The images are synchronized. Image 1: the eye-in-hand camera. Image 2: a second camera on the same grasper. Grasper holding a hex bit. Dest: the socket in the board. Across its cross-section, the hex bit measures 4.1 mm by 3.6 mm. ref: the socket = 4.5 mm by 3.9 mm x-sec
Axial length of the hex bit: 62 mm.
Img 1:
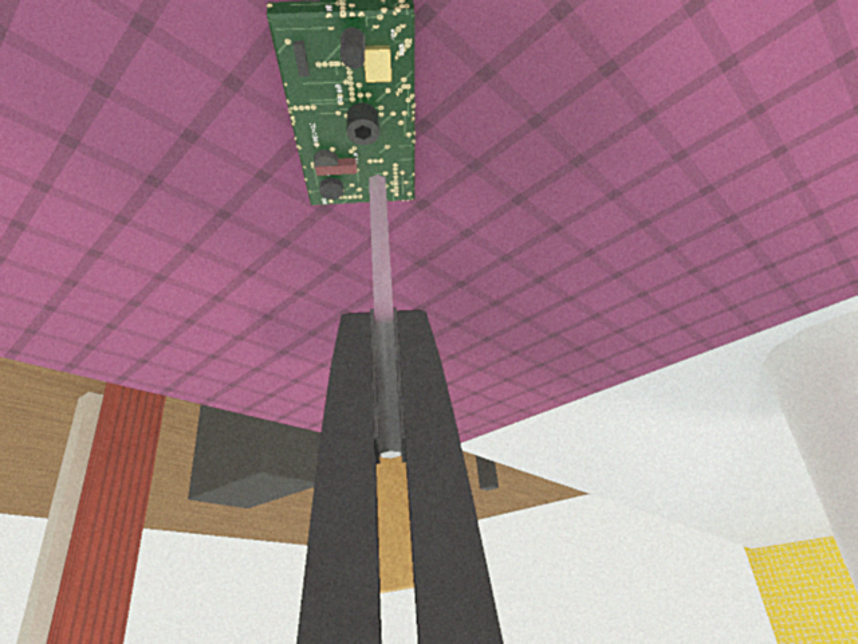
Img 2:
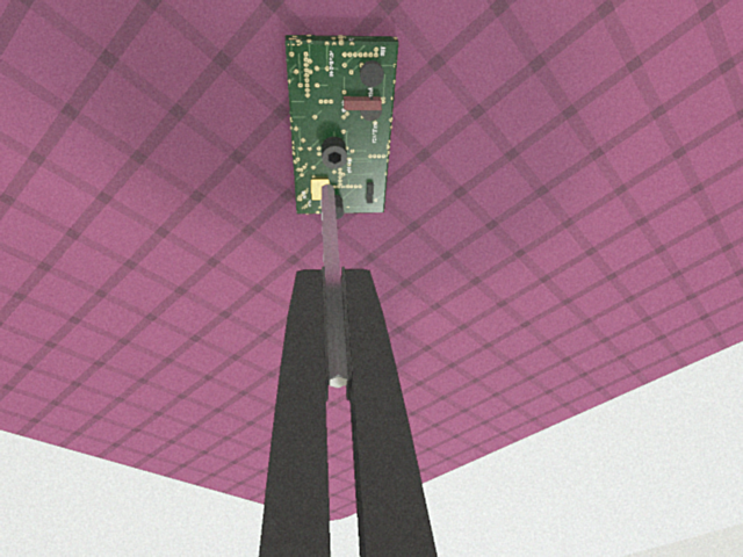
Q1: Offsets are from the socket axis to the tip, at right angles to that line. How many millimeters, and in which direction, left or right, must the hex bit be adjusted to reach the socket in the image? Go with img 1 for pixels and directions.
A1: 2.8 mm, left

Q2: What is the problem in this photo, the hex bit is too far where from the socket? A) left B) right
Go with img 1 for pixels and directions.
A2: B

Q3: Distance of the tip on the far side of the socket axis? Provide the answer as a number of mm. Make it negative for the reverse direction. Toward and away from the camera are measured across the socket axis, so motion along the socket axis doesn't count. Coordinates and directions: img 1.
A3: -0.3

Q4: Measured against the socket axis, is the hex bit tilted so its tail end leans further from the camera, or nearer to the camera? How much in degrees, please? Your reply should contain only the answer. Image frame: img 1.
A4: 0°

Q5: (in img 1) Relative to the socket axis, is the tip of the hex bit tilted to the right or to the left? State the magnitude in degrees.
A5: 0°
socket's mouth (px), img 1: (363, 132)
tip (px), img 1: (377, 180)
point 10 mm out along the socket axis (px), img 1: (364, 162)
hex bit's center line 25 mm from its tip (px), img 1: (381, 271)
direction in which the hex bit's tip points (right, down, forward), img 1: [-0.08, -0.85, 0.52]
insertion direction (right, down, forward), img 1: [-0.08, -0.85, 0.52]
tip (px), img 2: (327, 189)
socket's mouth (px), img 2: (334, 157)
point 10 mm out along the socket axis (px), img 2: (336, 176)
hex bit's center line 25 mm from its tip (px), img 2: (330, 249)
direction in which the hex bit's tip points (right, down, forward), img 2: [-0.09, -0.69, 0.72]
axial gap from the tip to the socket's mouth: 15.9 mm
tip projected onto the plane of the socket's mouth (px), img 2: (325, 158)
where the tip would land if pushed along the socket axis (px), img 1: (374, 131)
